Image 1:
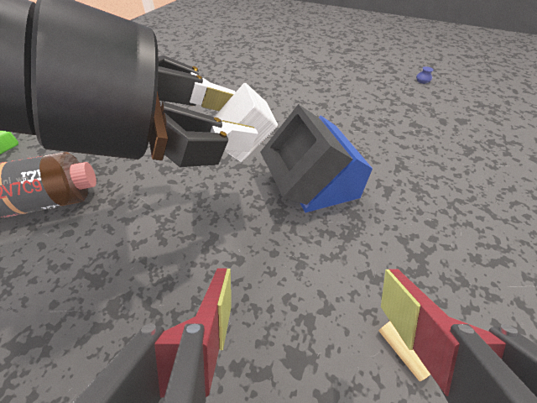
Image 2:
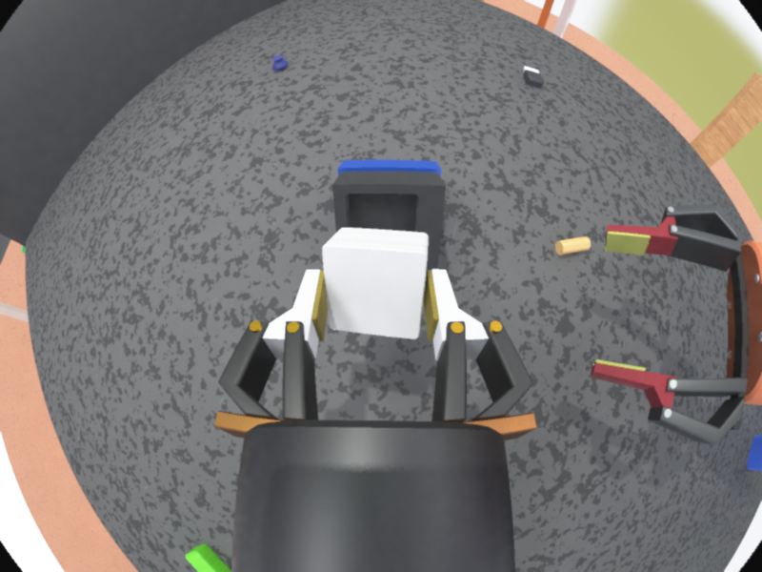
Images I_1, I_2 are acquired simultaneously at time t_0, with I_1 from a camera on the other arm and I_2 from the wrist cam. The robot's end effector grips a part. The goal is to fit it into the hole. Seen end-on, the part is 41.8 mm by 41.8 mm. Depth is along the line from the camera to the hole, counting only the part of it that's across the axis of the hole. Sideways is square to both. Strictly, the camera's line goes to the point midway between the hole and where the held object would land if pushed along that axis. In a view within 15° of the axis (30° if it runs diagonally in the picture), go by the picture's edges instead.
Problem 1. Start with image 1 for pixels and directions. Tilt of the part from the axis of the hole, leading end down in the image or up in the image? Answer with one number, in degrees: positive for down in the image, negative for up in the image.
10.2

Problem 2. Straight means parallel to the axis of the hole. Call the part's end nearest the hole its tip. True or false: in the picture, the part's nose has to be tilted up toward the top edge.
True
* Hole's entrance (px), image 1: [291, 144]
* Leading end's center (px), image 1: [254, 131]
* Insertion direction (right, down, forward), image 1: [0.73, 0.22, 0.65]
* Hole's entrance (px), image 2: [382, 226]
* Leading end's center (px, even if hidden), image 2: [382, 270]
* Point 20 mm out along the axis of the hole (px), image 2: [380, 241]
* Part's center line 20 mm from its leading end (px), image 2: [374, 289]
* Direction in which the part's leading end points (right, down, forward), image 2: [0.17, -0.46, 0.87]
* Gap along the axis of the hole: 41.8 mm
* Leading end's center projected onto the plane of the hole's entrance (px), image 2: [384, 233]
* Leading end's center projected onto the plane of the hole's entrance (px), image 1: [288, 148]

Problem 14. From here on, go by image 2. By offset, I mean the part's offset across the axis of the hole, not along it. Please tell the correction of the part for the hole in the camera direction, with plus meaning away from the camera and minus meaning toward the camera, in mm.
-4.3 mm

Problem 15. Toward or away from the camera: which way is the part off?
Away from the camera

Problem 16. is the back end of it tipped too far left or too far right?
left

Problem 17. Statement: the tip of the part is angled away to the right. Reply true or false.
true
